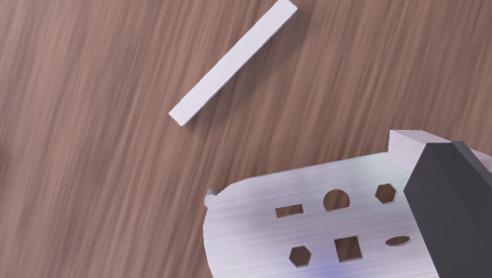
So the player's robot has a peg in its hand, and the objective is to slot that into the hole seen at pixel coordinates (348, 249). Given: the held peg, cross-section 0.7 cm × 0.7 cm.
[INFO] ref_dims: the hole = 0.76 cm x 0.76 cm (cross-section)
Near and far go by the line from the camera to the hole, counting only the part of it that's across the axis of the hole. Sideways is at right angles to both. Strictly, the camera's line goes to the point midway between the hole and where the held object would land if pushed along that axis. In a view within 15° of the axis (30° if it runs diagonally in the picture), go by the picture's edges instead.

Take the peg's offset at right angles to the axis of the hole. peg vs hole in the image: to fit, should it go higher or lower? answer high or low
low
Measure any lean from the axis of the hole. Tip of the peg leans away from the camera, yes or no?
No
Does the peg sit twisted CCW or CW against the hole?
It sits twisted 14° CW.
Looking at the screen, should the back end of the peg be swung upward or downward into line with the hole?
upward
